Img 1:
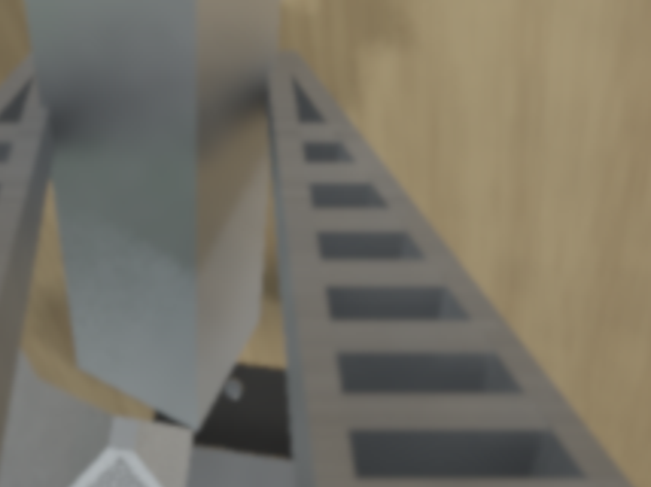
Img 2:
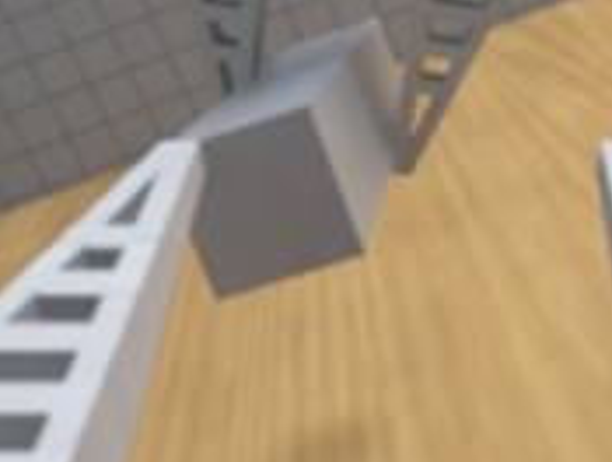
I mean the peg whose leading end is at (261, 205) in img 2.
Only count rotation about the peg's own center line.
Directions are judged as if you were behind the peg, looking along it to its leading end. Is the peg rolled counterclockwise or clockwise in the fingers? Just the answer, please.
clockwise
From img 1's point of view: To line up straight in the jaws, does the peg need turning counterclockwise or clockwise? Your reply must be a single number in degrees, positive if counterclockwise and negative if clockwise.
28.4
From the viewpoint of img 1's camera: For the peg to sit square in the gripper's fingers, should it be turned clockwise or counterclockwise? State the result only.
counterclockwise
